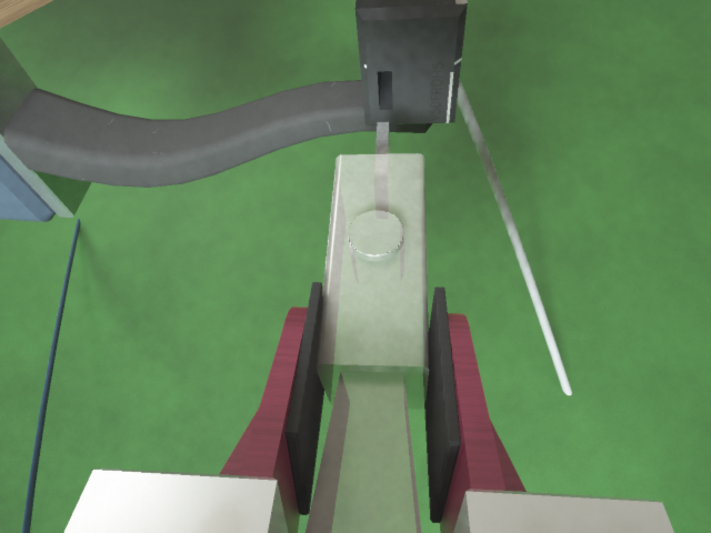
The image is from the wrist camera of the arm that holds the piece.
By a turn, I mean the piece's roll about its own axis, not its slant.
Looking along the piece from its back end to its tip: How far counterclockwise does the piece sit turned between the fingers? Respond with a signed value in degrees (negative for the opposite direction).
+4

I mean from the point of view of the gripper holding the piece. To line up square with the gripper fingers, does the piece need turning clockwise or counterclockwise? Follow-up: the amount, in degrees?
Clockwise, 4°

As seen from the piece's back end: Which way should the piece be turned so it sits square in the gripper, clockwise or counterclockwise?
Clockwise
